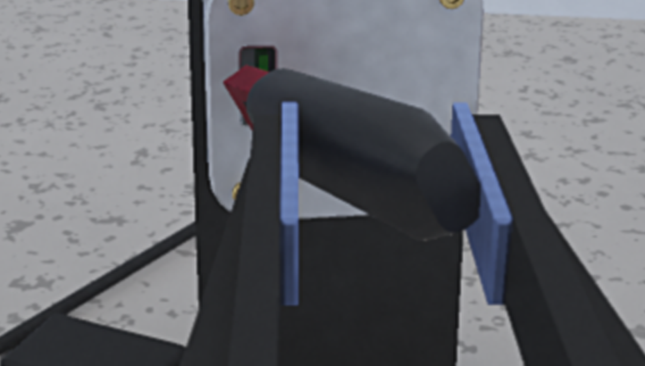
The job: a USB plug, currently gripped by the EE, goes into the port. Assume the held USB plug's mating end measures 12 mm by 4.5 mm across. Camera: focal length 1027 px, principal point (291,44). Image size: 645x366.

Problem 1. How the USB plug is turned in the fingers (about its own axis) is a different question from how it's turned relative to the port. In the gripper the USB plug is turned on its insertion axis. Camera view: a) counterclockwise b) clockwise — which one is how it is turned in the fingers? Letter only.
a
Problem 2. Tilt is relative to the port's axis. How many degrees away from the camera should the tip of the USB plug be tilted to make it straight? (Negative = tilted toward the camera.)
-8°
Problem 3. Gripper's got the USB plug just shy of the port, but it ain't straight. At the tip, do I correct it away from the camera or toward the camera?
Toward
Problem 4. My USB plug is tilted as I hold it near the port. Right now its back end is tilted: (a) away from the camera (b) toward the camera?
b
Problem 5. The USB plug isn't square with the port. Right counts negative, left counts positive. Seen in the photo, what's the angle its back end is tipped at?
-20°
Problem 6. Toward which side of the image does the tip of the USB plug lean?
Left
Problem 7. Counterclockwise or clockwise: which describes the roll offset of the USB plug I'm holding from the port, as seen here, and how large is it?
Counterclockwise, 28°.
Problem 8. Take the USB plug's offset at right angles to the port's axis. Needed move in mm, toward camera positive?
-1.2 mm
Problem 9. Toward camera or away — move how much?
1.2 mm away from the camera.
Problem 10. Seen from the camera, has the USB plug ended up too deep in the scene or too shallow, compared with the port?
Too shallow
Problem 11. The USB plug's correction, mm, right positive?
1.2 mm
